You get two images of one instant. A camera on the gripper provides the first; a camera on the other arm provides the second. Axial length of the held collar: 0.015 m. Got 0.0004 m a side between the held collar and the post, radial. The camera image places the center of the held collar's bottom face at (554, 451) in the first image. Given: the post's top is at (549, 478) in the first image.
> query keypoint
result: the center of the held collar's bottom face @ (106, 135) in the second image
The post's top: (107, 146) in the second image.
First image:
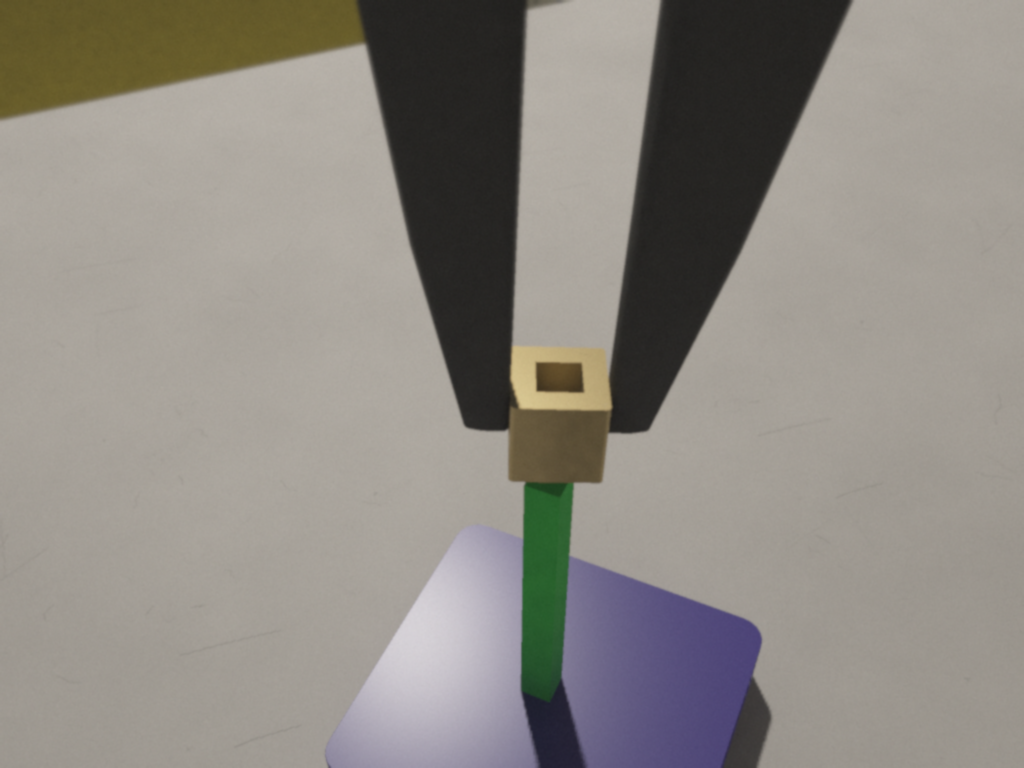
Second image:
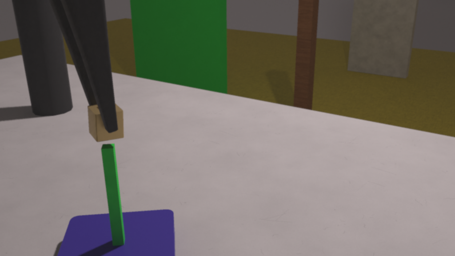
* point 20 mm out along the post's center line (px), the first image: (553, 389)
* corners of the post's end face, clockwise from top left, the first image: (539, 459), (574, 470), (560, 497), (523, 485)
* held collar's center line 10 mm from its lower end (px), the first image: (557, 403)
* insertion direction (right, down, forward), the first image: [0.00, 0.73, 0.69]
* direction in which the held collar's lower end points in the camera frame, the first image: [-0.03, 0.77, 0.64]
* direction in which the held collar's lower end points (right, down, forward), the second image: [-0.06, 0.93, 0.37]
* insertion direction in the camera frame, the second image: [0.01, 0.93, 0.38]
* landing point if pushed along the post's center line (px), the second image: (107, 146)
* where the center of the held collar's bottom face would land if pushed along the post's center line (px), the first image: (552, 479)

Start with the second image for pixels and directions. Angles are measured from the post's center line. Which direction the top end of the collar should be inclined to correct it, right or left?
It should be inclined to the left.

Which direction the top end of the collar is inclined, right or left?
It is inclined to the right.

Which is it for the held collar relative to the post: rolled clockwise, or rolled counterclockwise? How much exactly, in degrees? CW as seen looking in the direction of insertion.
24 deg counterclockwise

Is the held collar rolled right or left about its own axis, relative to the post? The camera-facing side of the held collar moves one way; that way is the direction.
right

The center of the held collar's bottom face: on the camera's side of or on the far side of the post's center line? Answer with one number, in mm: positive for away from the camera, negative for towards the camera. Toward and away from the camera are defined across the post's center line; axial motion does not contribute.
-0.6

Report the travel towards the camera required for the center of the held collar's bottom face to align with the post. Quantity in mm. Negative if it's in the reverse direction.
-0.6
